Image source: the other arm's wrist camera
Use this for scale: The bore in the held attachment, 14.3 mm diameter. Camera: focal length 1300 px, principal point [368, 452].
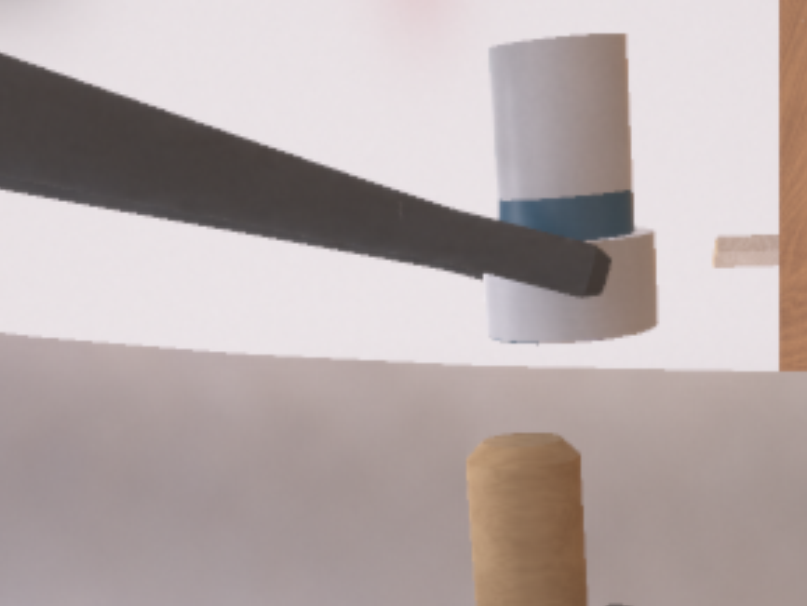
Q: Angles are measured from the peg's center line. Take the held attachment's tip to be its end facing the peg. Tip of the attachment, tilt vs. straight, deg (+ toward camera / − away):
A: -3°

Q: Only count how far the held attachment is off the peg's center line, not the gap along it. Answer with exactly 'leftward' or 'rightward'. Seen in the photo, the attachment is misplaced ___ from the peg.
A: rightward

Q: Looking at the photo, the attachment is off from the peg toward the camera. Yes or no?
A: No

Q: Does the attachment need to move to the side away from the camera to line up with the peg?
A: No

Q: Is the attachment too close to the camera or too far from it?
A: Too far
